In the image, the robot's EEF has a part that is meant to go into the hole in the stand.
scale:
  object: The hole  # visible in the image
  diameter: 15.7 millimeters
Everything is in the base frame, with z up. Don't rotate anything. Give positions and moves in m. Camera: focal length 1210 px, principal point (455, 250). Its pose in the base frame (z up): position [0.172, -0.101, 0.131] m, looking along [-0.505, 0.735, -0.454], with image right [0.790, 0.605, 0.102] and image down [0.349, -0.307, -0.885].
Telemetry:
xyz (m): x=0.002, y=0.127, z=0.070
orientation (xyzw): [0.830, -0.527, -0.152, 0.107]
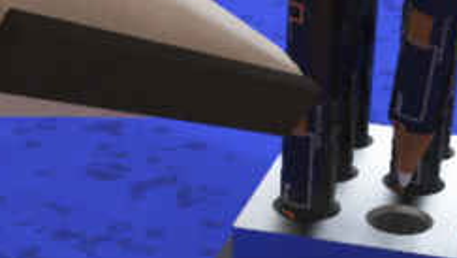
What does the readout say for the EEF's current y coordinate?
0.127
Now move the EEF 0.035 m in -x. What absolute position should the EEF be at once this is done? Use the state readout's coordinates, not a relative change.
x=-0.033, y=0.127, z=0.070
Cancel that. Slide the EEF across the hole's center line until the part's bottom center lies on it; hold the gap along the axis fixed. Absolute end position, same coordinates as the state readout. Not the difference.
x=0.003, y=0.126, z=0.070
